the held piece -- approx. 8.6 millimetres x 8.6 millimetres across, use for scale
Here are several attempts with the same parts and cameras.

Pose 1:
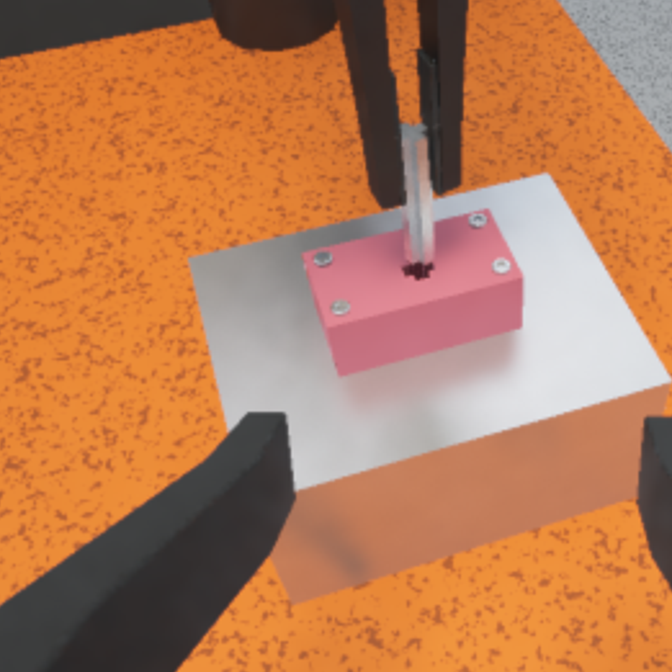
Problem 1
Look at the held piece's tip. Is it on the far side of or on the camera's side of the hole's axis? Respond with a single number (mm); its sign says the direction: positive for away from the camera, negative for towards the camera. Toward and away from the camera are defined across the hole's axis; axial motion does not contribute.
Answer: -1

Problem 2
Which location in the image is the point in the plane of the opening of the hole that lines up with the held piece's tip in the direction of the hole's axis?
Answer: [422, 270]

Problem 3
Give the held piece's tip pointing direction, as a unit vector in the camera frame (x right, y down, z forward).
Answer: [-0.01, 0.58, 0.82]

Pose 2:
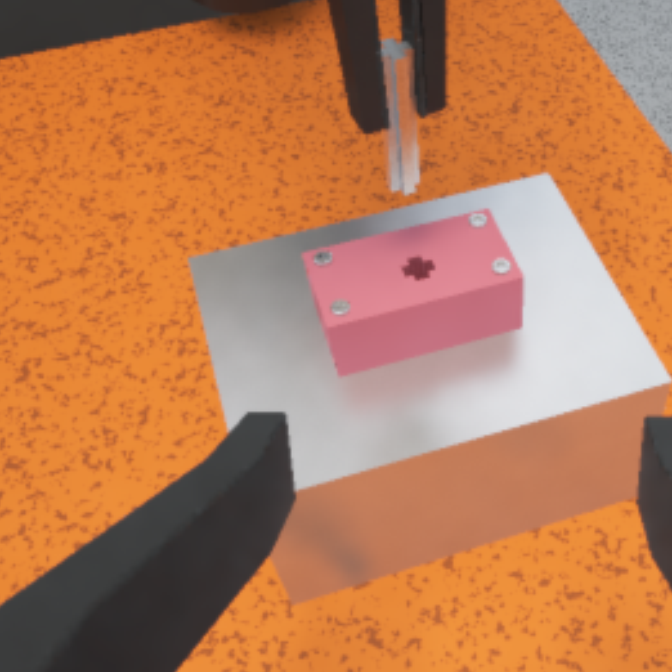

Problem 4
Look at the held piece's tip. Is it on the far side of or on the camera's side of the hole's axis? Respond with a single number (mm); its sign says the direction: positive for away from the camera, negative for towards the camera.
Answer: 7

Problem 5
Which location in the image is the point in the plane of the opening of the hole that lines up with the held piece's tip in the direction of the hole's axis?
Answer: [410, 251]

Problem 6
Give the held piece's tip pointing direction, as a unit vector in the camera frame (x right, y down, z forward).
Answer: [-0.03, 0.52, 0.85]

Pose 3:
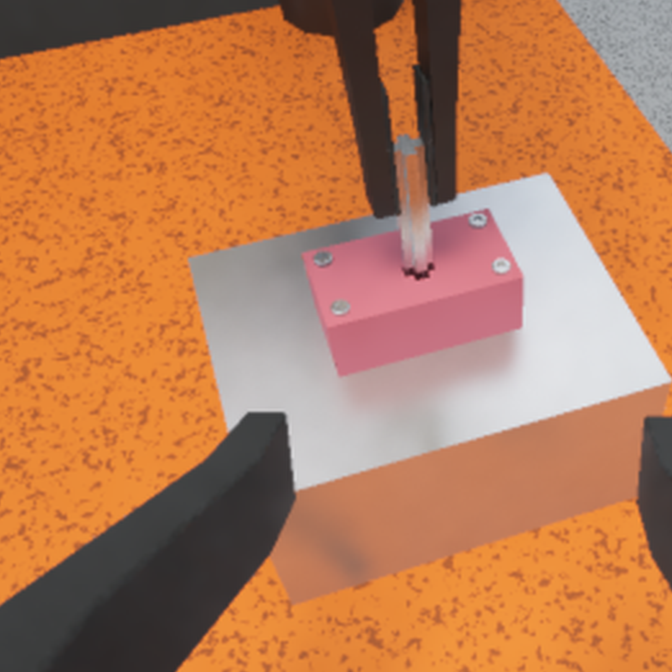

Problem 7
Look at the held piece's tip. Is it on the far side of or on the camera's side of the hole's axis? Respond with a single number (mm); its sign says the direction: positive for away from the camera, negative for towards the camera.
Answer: 0

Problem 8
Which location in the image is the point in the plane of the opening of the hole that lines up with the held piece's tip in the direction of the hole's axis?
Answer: [418, 268]

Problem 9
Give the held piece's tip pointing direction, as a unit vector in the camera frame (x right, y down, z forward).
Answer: [0.00, 0.54, 0.84]

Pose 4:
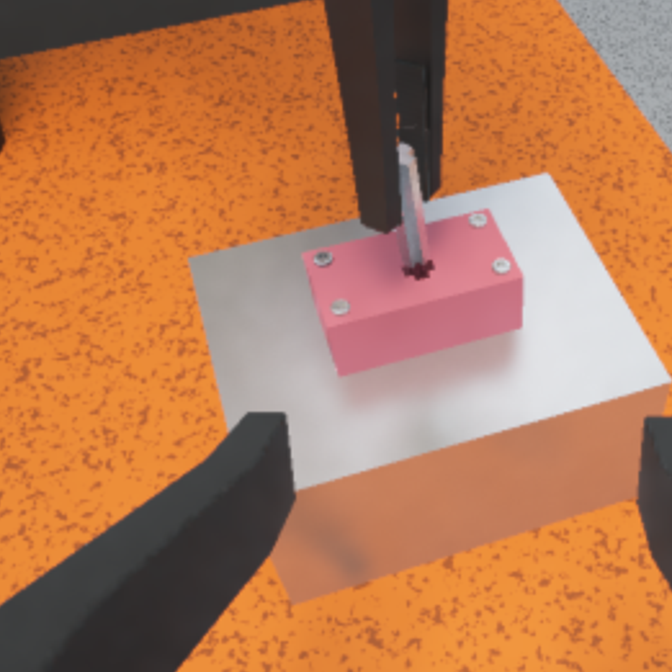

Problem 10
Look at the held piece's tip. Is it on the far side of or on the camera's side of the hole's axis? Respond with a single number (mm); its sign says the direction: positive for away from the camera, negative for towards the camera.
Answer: 3

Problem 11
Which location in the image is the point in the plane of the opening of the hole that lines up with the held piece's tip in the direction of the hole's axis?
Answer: [415, 261]

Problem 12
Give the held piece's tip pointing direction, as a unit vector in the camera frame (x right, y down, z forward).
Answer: [0.02, 0.41, 0.91]

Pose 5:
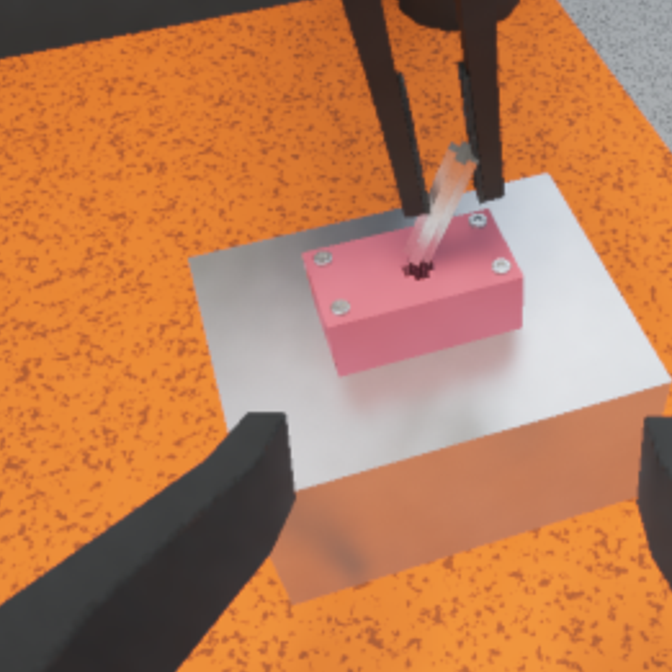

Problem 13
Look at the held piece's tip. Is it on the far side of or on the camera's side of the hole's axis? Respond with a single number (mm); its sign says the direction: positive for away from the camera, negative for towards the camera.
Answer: 2

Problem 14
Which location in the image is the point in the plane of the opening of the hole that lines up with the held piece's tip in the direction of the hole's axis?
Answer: [418, 263]

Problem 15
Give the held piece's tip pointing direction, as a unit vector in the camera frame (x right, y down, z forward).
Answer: [-0.37, 0.45, 0.82]

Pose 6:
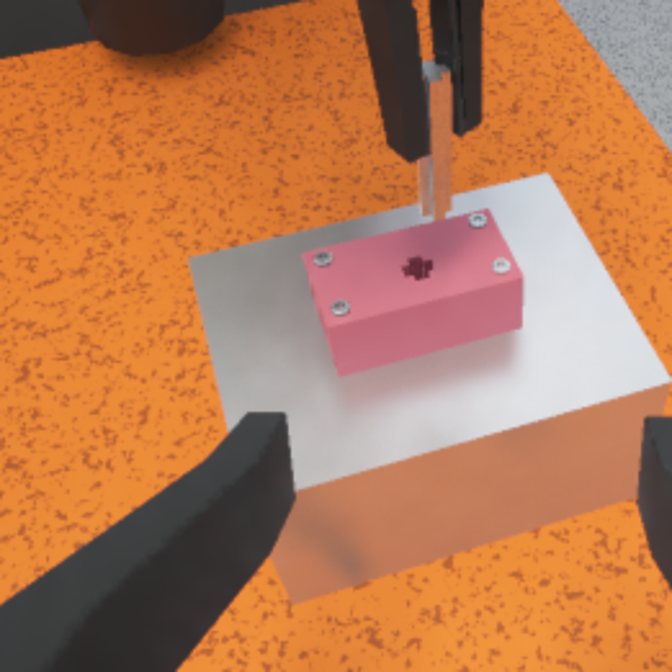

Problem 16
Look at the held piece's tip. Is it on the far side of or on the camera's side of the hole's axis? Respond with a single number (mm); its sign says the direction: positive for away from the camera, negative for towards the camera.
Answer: -5

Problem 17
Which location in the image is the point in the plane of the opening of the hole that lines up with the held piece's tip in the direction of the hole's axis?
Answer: [440, 277]

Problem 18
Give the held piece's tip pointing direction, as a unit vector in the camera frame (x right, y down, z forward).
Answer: [-0.03, 0.56, 0.83]

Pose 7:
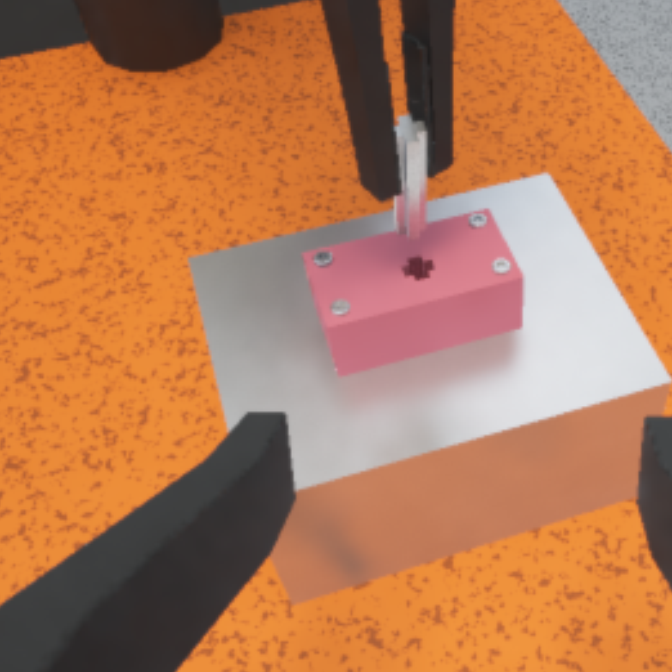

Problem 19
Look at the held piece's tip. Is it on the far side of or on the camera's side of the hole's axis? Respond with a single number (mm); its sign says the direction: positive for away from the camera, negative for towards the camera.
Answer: 5

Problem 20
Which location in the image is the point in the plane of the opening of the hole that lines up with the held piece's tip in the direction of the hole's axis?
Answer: [413, 257]

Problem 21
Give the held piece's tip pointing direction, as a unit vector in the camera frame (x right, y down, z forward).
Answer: [-0.08, 0.35, 0.94]
